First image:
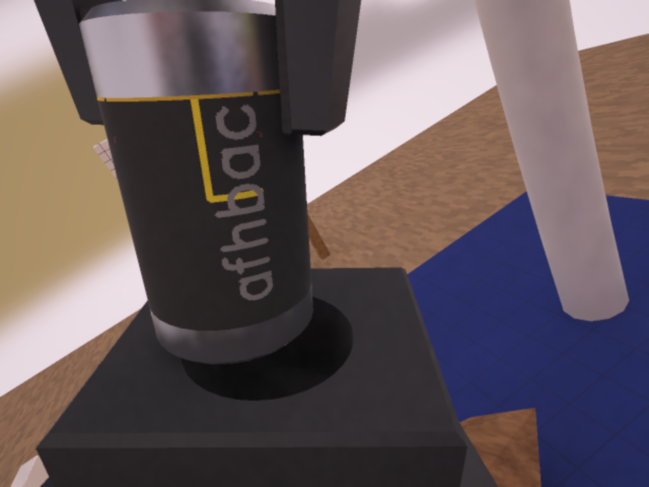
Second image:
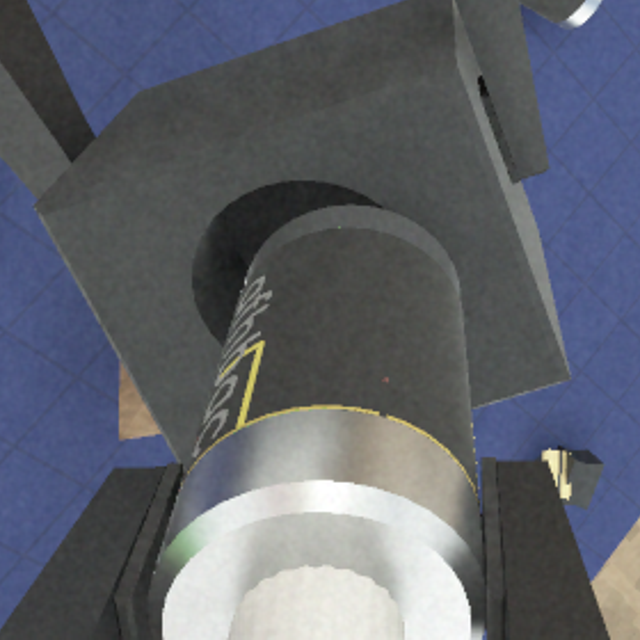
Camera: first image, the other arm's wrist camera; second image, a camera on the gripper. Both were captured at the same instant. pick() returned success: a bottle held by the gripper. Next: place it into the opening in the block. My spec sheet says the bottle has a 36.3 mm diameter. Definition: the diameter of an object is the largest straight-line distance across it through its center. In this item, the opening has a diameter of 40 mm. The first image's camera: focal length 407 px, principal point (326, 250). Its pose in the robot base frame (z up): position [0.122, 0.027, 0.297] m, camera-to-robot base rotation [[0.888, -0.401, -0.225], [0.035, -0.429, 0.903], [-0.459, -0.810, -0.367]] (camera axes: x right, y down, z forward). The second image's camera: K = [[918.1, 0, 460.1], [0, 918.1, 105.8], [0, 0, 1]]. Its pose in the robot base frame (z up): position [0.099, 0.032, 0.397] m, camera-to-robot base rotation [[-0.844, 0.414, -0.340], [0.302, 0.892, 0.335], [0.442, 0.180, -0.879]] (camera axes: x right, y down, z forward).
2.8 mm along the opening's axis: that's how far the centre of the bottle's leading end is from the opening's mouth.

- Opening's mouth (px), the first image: (269, 336)
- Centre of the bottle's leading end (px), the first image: (238, 319)
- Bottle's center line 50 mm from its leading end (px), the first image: (205, 98)
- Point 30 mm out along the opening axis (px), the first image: (257, 217)
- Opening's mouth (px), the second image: (308, 285)
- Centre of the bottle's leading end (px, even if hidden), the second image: (353, 294)
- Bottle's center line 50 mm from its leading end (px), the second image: (329, 524)
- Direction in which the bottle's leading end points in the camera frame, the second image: [-0.05, -0.36, 0.93]
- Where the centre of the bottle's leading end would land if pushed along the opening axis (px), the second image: (355, 286)
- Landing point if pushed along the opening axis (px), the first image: (239, 329)
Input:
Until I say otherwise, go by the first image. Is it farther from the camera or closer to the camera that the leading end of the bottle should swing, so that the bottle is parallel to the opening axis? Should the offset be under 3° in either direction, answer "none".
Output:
none
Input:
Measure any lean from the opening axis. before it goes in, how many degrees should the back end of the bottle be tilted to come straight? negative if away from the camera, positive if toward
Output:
+2°
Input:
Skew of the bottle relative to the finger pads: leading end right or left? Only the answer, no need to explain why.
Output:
Right
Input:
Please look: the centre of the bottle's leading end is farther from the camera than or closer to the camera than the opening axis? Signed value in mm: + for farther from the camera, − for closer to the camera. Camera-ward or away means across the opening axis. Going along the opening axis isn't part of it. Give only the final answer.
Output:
+4.6
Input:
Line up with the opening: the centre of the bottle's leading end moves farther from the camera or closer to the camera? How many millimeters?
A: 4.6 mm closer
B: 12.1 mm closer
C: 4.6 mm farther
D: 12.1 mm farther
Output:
A
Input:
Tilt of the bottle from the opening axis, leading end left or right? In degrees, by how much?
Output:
Right, 1°
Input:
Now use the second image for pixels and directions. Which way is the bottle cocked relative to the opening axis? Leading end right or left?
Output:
Left
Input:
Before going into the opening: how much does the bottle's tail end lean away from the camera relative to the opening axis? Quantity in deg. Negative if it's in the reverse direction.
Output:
+1
